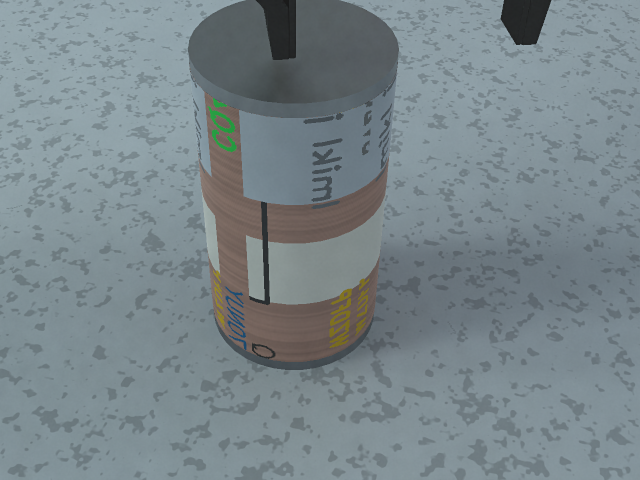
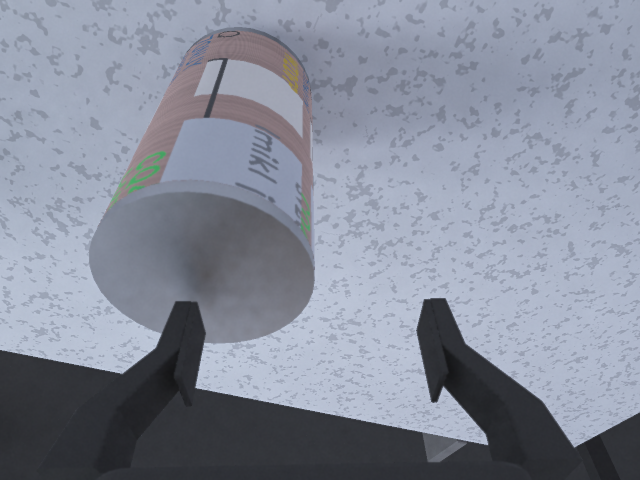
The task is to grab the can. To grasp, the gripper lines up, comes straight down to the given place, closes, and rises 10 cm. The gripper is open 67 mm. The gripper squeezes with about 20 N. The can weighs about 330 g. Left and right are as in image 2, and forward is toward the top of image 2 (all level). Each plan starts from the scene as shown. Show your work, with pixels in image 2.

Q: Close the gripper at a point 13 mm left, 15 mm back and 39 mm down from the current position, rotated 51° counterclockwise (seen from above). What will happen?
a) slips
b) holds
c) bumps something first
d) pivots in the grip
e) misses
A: Open fingertips: (231, 302) and (333, 207)
Their height above the table: 89 mm
Way in: clear.
The fingers overlap it by 33 mm from their tips.
They meet a corner or a slope.
That's too steep for friction to hold.
Answer: a

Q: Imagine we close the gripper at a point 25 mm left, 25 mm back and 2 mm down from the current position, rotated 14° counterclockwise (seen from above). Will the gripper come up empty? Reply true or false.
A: Open fingertips: (152, 371) and (334, 342)
Their height above the table: 126 mm
Way in: clear.
Between the pads: nothing. They close 4 mm short of it.
Answer: true
